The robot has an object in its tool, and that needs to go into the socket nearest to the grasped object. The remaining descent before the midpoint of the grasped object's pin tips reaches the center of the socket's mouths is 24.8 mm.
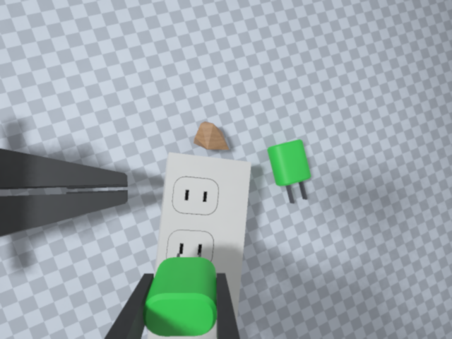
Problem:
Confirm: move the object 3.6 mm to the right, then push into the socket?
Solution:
Not yet. Swing the object's tail end 11° to the right and 13° toward the top of the picture, pivoting on its tip. Roll it 6° clockwise, as seen from its tail end. Then make that move, and slide it straight in.
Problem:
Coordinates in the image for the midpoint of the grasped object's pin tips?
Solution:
[189, 257]
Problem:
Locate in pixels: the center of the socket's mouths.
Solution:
[190, 249]
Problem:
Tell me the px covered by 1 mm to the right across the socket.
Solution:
1.5
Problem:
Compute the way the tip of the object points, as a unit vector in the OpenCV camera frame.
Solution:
[-0.04, -0.18, 0.98]
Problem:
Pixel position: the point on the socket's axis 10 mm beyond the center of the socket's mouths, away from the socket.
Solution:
[192, 252]
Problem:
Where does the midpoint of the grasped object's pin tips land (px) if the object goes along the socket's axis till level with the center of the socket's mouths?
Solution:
[185, 248]
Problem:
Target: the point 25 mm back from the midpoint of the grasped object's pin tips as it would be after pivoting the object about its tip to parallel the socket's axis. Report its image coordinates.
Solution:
[194, 269]
